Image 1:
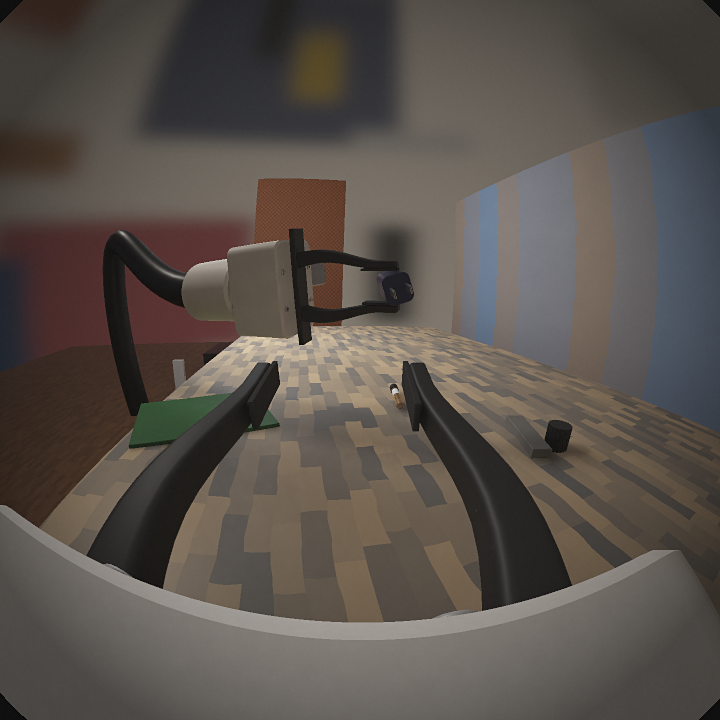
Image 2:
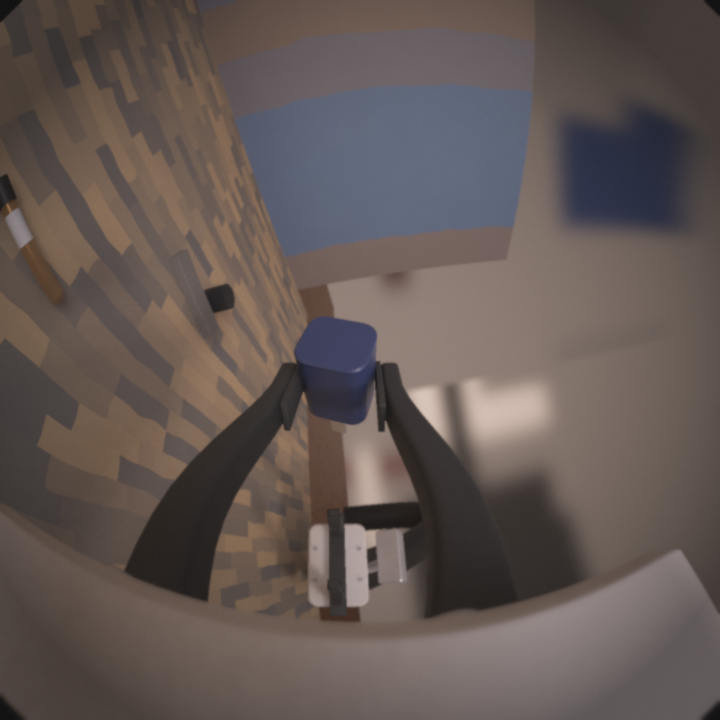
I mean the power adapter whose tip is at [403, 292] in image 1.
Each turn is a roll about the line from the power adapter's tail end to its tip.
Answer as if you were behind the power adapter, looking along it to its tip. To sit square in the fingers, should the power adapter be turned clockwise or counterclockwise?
counterclockwise
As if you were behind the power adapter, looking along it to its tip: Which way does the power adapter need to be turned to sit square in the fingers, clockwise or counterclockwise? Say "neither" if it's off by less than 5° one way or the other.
counterclockwise
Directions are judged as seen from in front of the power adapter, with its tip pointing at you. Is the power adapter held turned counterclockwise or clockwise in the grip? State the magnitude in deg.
15° counterclockwise
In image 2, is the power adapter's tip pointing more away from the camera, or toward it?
away
